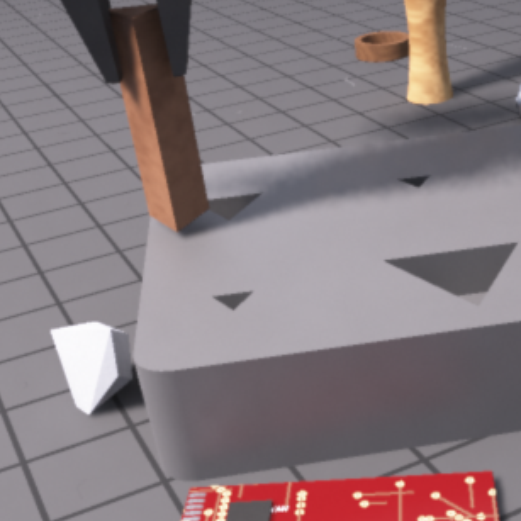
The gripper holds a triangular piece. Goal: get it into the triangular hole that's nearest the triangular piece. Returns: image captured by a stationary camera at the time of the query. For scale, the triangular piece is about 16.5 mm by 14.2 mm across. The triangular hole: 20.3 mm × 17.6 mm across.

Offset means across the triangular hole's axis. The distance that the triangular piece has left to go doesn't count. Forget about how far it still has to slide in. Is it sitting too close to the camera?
Yes
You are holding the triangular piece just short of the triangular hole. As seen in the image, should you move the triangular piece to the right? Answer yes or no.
Yes
